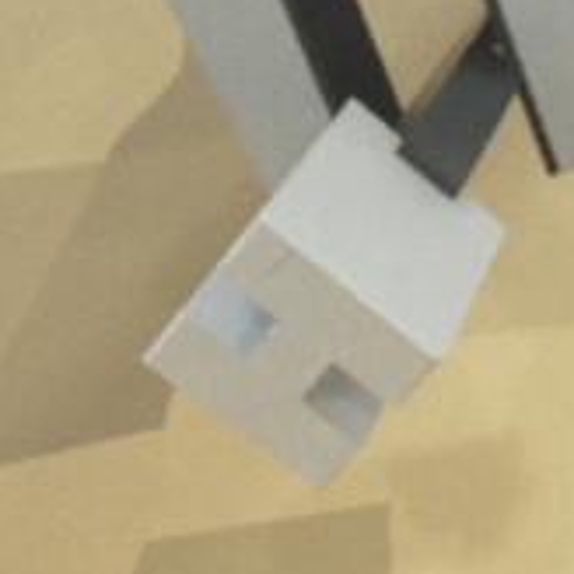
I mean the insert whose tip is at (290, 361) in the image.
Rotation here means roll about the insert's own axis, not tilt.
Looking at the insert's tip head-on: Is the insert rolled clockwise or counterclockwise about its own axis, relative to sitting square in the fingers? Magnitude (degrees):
Counterclockwise, 31 degrees
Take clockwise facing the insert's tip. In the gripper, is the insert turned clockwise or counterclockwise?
Counterclockwise
